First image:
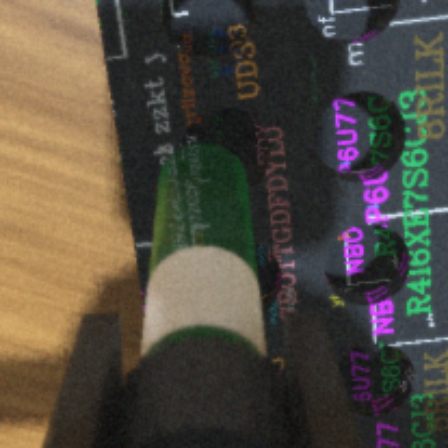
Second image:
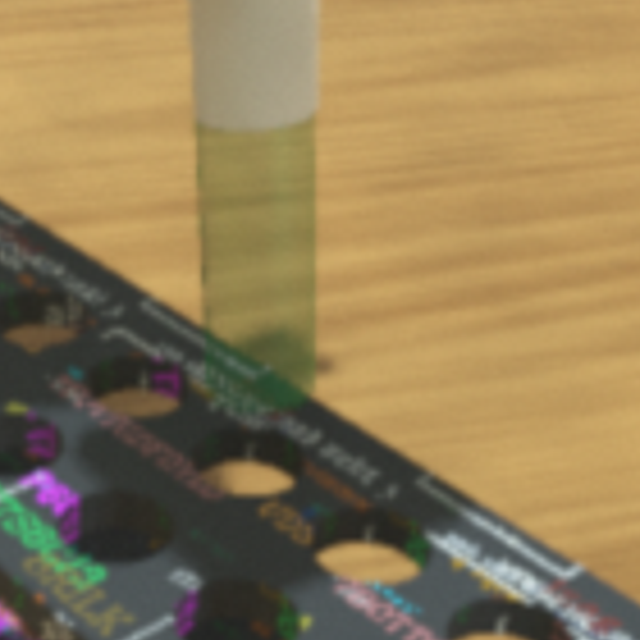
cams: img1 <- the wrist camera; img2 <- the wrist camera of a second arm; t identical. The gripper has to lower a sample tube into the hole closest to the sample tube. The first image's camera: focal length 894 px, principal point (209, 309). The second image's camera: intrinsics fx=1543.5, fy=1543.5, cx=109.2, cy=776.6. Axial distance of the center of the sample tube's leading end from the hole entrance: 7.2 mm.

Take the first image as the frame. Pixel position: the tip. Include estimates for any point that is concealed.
(202, 181)

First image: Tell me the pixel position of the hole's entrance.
(224, 153)

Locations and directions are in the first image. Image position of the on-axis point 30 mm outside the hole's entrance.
(230, 202)

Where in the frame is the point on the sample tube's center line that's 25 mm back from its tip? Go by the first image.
(203, 256)

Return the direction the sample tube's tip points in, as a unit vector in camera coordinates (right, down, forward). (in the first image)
[-0.01, -0.53, 0.85]

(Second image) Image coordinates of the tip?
(261, 393)

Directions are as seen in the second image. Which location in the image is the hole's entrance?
(248, 459)

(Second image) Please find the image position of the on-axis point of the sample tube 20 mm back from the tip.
(258, 242)

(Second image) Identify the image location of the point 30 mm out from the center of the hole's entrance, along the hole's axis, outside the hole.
(266, 249)

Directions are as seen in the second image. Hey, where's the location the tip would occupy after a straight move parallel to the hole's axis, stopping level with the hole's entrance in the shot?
(257, 439)

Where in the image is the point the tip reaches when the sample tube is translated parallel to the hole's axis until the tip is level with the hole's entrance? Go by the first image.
(202, 171)

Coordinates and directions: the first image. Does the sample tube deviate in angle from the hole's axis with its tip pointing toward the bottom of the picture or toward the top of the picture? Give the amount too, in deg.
10° up

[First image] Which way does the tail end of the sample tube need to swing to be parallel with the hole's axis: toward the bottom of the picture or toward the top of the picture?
Up

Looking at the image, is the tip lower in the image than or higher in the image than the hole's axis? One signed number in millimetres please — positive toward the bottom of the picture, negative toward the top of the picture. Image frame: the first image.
3.0

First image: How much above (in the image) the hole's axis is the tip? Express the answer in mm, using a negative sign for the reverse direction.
-3.0

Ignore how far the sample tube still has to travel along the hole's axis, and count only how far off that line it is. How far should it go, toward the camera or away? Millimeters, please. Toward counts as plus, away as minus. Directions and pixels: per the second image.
+4.6 mm
